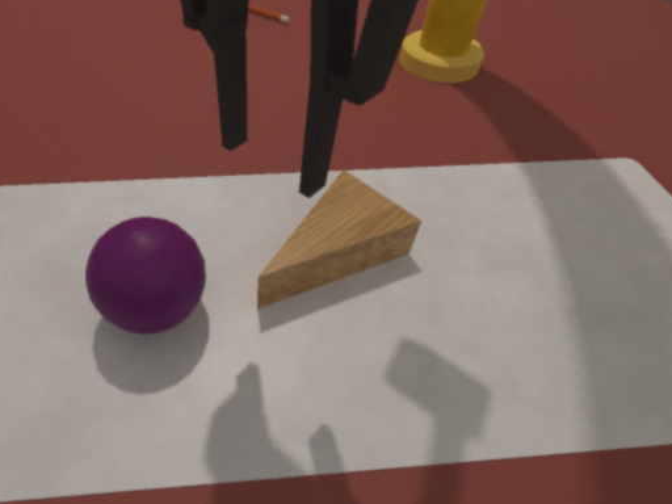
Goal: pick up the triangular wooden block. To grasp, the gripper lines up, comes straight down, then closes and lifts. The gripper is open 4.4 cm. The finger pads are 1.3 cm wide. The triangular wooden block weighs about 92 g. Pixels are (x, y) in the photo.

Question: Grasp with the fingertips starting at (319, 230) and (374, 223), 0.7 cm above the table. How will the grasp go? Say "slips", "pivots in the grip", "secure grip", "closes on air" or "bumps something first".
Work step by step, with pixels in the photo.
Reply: Way in: a finger hits the triangular wooden block at (317, 210).
Answer: bumps something first
